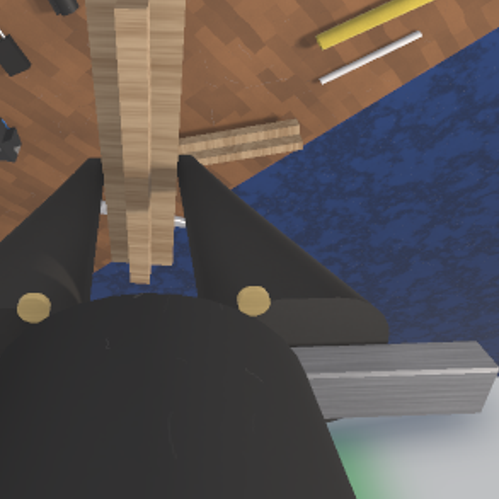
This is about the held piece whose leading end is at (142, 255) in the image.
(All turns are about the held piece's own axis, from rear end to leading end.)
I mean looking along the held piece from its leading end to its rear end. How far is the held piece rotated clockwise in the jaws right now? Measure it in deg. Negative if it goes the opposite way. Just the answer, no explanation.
-6
